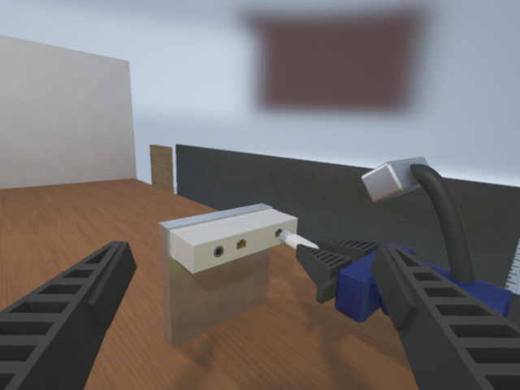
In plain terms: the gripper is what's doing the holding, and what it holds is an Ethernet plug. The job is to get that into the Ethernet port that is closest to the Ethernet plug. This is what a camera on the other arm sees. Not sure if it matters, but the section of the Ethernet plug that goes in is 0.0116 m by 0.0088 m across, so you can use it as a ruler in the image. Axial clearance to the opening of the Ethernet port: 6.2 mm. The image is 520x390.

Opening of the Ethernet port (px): (278, 233)
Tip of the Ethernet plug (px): (283, 234)
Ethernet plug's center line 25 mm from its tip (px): (296, 242)
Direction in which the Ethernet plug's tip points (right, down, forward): [-0.54, -0.24, 0.81]
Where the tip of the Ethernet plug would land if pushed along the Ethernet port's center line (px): (279, 233)
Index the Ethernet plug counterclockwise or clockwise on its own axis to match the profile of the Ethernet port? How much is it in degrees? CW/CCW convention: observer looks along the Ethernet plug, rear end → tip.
Unclear from this view: probably between 9° clockwise and 30° counterclockwise. A closer look or another angle would help.
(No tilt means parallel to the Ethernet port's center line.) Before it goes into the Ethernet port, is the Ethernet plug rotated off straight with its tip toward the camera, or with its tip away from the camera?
It's rotated with its tip away from the camera.
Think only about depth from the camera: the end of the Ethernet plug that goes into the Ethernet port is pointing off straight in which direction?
Away from the camera
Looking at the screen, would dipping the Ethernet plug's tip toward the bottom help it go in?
Yes
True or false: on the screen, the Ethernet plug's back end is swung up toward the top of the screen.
False
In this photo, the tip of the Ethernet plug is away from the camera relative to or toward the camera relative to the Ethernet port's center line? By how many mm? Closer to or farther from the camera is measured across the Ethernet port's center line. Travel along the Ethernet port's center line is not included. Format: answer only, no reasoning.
Away, 1 mm
